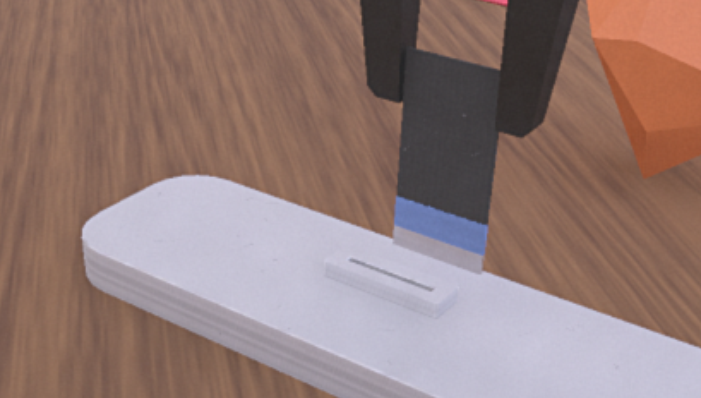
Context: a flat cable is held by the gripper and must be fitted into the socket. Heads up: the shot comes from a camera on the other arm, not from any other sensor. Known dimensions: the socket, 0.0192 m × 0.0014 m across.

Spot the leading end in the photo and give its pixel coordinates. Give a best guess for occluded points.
[436, 258]

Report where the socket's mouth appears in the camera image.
[390, 273]

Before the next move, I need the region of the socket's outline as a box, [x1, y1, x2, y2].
[347, 256, 434, 290]

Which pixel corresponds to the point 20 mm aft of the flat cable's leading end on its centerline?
[445, 158]

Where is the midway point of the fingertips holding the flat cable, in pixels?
[451, 113]

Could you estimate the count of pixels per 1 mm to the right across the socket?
5.2

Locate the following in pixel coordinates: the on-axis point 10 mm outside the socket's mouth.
[393, 227]

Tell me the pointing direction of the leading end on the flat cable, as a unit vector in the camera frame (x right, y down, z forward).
[-0.02, 0.82, 0.57]

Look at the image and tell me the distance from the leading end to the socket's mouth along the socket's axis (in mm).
7.3

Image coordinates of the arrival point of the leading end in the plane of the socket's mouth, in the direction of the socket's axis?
[433, 291]

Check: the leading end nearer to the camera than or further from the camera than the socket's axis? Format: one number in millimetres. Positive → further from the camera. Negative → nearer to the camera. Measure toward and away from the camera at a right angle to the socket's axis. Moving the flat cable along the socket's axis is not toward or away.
-5.5

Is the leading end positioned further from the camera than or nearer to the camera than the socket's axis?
Nearer

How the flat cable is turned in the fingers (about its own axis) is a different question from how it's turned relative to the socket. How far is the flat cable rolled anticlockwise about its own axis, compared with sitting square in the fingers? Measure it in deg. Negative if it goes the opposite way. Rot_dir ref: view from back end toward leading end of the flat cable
0.0
